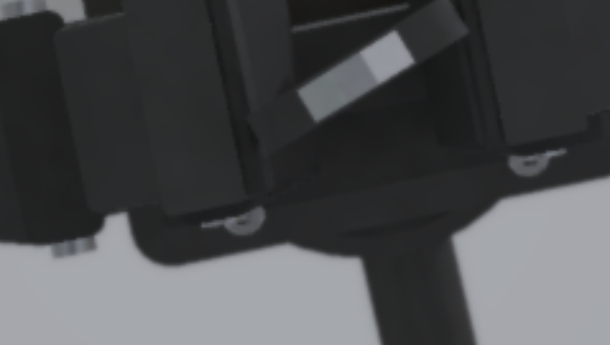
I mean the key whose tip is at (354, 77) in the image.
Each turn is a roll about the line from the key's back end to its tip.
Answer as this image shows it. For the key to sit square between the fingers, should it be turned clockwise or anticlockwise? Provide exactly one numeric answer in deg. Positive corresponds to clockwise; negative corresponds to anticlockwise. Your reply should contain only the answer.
20
